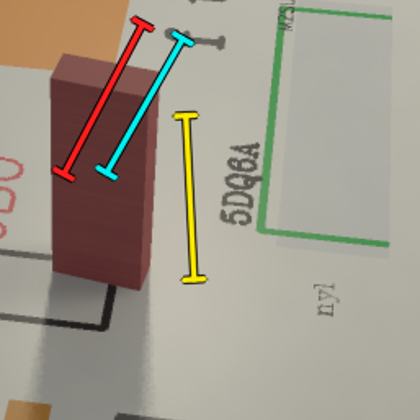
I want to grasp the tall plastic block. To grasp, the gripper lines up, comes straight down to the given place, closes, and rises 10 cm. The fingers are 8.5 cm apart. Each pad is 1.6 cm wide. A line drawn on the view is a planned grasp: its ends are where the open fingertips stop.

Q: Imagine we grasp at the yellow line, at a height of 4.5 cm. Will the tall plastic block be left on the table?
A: Yes.
